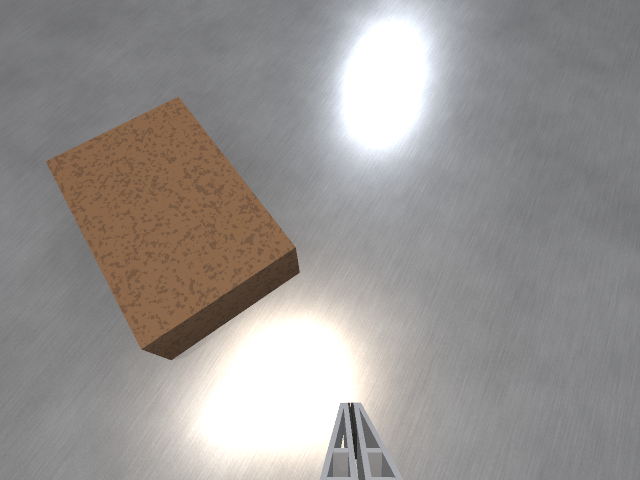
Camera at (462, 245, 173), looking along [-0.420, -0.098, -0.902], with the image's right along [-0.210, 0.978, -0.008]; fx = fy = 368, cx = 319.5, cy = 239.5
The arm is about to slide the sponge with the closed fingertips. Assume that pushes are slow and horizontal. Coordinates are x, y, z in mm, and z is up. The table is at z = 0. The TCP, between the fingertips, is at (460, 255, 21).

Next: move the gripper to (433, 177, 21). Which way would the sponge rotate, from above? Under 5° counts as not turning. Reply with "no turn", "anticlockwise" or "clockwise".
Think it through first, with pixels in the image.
The push goes from (350, 414) to (179, 303).
In the image, it goes mostly left.
The center of mass is at (175, 218). Projected to the push's height, it's at (170, 211).
The push's line passes below the center of mass.
Pushing left, below the center of mass, turns it clockwise.
Answer: clockwise

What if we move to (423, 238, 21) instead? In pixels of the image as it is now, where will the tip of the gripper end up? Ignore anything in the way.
(326, 309)

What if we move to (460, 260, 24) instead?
(363, 417)
